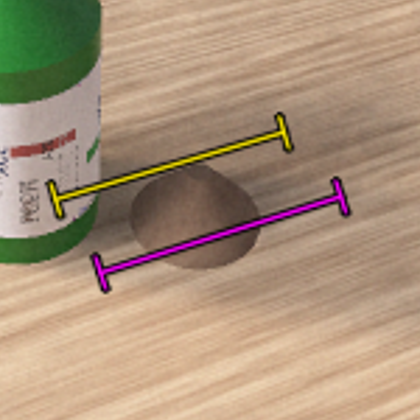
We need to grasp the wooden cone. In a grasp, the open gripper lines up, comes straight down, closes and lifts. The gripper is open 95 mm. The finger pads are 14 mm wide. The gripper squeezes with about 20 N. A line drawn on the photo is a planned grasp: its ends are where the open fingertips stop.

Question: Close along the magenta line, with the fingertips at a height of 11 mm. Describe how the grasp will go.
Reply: It slips out as the fingers close.
